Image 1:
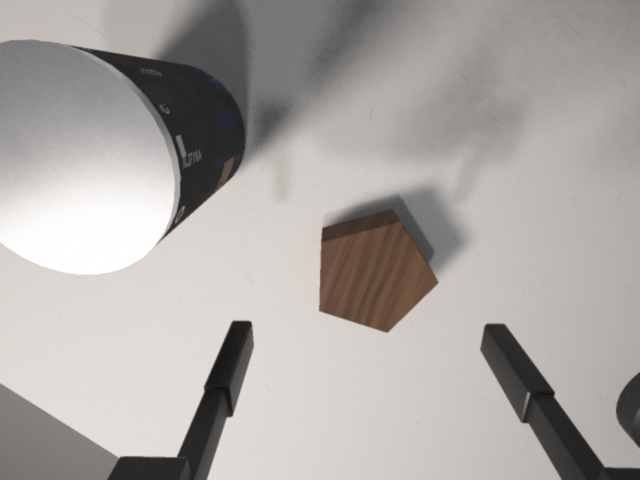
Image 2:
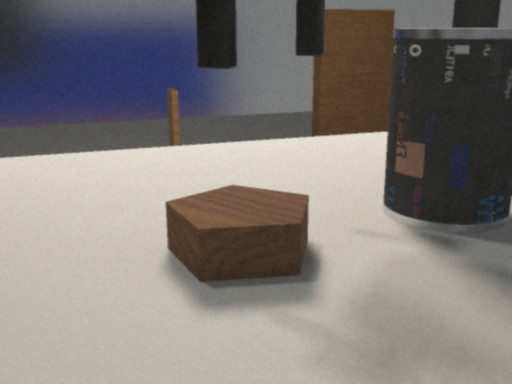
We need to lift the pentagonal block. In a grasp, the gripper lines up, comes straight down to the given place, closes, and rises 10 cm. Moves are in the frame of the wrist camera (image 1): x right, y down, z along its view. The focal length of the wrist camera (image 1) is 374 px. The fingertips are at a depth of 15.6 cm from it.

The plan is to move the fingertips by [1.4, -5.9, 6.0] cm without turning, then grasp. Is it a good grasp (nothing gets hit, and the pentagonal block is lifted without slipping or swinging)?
No

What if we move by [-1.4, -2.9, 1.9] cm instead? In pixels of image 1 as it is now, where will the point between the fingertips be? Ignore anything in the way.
[331, 263]

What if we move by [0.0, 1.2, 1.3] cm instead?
[362, 354]
